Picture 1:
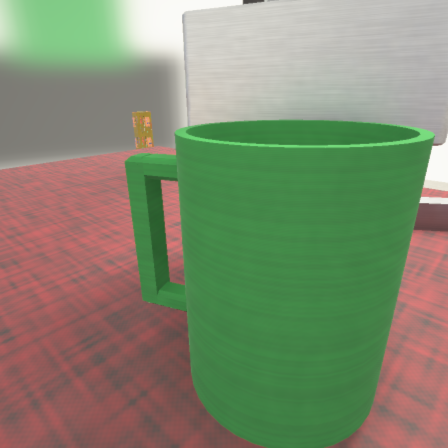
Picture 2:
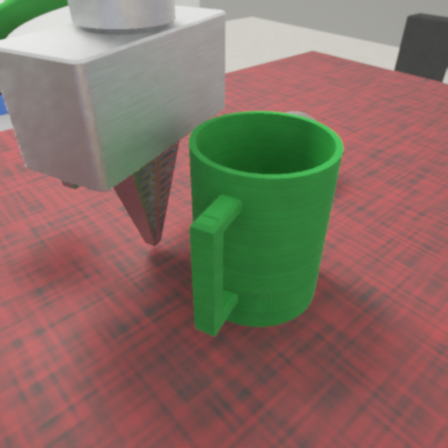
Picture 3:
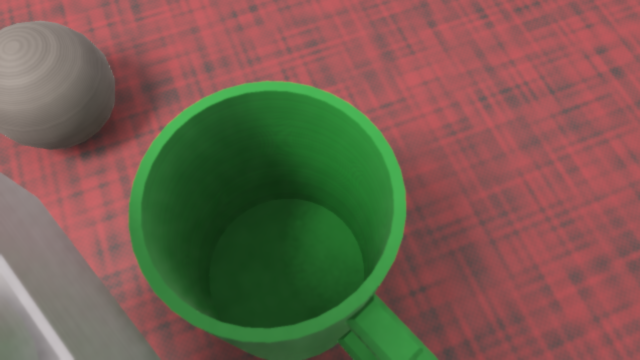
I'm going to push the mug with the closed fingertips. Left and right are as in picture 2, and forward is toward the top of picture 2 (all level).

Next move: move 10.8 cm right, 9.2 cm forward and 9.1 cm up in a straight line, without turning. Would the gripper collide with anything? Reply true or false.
false
